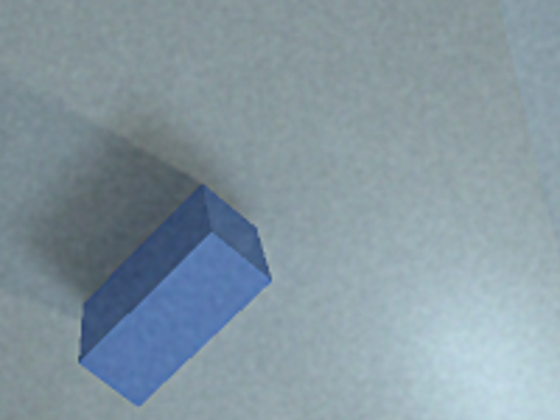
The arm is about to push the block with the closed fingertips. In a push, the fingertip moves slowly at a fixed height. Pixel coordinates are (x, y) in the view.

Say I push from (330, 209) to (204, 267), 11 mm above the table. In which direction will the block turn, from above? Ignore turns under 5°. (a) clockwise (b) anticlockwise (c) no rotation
c

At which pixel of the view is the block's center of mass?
(171, 293)

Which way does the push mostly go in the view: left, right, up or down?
left
